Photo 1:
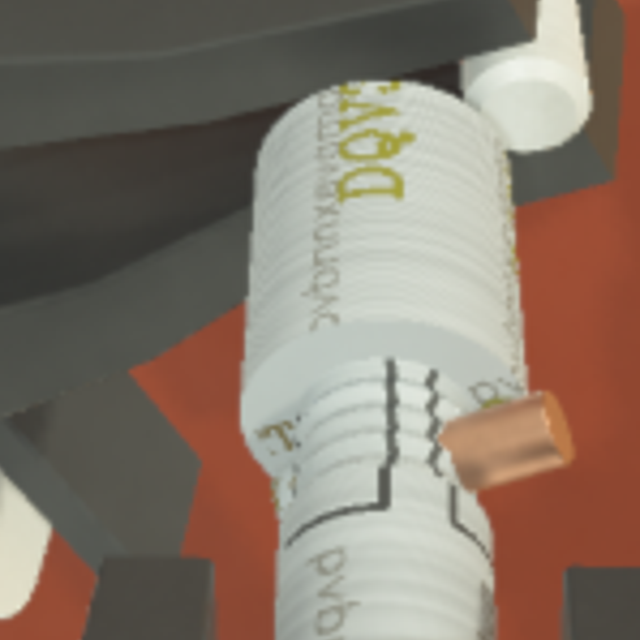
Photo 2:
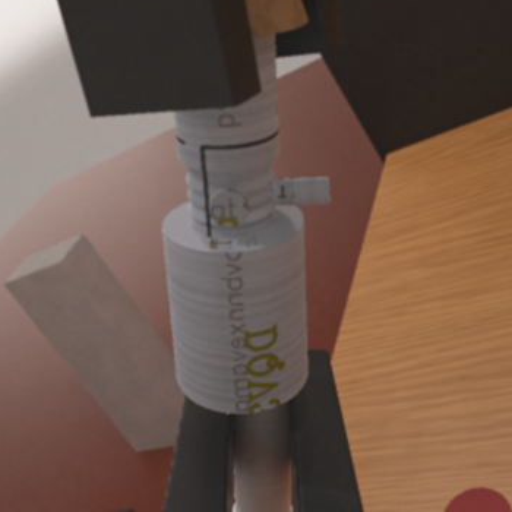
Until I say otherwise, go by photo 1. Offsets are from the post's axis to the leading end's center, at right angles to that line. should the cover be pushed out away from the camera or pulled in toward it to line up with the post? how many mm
pulled in toward the camera, 2 mm
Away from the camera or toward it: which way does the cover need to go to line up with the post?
toward
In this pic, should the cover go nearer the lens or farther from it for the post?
Nearer
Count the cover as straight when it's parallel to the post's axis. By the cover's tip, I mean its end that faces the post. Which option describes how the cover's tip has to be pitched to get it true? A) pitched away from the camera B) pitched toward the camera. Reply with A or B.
B
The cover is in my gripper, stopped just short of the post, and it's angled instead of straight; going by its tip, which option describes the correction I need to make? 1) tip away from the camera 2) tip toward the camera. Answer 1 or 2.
2
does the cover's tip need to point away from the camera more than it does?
no
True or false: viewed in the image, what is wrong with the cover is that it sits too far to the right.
False
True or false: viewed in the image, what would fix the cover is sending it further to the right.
True
